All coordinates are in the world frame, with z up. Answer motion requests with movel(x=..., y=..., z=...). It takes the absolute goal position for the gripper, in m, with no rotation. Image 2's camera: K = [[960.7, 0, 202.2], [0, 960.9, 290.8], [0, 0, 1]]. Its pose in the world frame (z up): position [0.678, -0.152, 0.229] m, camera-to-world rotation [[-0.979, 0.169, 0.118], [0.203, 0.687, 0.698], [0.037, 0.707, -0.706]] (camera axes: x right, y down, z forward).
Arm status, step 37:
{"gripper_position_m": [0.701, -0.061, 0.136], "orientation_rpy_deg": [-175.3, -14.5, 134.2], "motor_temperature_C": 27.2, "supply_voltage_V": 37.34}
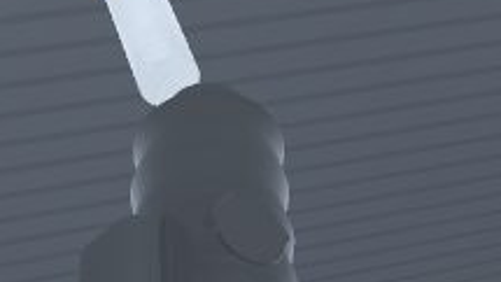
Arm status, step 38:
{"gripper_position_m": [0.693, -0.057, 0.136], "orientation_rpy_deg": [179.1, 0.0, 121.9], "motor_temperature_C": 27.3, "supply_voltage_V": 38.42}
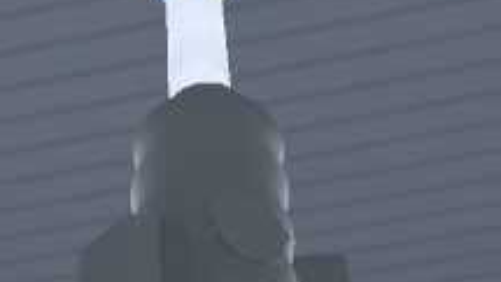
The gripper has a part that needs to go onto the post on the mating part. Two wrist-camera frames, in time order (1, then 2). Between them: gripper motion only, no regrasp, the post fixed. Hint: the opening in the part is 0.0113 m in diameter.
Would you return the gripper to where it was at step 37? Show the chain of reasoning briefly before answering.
Now at [0.693, -0.057, 0.136]
Move by [0.008, -0.004, 0.000]
x: 0.693 + 0.008 = 0.701
y: -0.057 - 0.004 = -0.061
z: 0.136 + 0.000 = 0.136
Final answer: movel(x=0.701, y=-0.061, z=0.136)
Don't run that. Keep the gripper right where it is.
movel(x=0.693, y=-0.057, z=0.136)
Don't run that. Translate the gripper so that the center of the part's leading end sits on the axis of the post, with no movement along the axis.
movel(x=0.694, y=-0.056, z=0.136)
